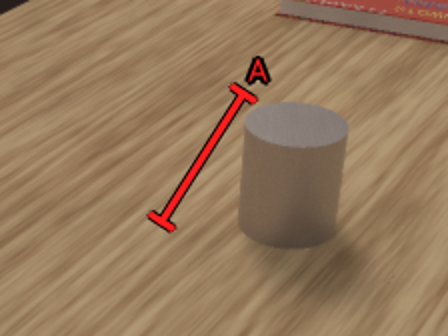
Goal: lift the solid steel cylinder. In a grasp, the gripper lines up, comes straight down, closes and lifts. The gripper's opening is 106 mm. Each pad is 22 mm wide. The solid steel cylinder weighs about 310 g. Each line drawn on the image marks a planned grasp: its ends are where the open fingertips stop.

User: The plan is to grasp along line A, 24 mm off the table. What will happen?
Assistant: The fingers miss it, and close on air.
